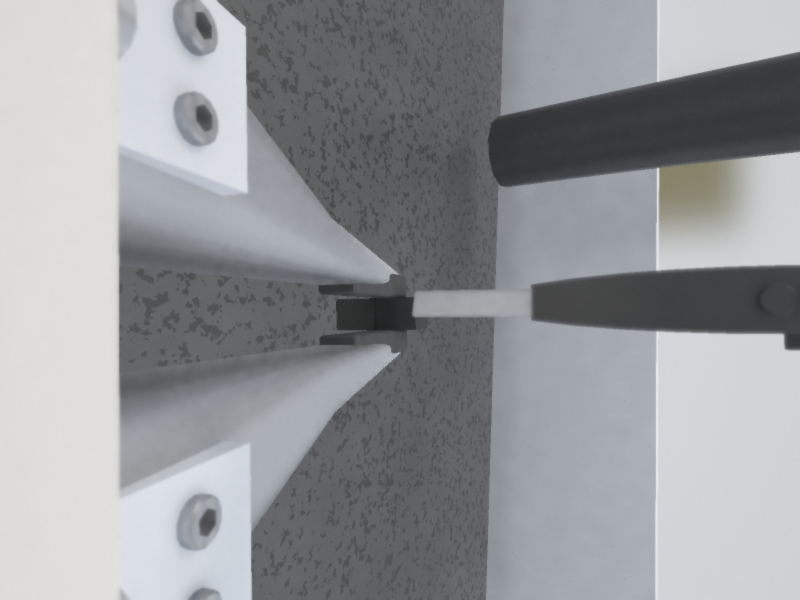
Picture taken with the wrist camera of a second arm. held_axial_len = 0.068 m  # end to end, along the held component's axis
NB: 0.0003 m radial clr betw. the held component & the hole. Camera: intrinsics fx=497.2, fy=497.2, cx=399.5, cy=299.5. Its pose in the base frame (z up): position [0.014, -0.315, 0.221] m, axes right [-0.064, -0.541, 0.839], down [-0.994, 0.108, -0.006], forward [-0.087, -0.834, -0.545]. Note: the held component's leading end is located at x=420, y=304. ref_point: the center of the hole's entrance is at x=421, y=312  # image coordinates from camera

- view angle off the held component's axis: 74°
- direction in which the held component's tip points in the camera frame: [-0.95, 0.01, 0.31]
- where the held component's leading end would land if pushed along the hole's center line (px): x=198, y=309
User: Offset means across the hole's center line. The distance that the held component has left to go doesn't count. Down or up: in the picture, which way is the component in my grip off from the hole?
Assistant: up
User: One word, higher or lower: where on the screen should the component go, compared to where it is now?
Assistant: lower
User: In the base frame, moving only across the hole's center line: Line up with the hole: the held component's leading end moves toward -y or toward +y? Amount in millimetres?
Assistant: -y, 87 mm
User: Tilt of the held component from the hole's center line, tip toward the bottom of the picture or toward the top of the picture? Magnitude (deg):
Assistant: up, 1°
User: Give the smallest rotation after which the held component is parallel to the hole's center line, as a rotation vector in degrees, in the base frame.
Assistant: [0, 1, 0]
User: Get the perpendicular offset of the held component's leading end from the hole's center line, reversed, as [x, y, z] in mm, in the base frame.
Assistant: [-11.9, -87.1, -23.5]
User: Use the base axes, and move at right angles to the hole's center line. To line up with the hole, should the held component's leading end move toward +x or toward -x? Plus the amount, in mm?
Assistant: -x, 12 mm
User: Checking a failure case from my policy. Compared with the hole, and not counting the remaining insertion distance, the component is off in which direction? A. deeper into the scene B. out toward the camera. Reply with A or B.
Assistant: B
